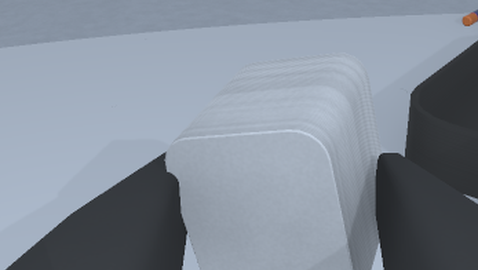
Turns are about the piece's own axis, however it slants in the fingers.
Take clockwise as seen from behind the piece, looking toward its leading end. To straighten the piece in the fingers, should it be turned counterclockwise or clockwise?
clockwise

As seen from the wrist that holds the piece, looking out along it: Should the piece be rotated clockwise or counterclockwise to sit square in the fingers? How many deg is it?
clockwise, 14 degrees

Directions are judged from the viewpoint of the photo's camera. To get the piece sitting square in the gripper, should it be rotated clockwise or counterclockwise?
clockwise
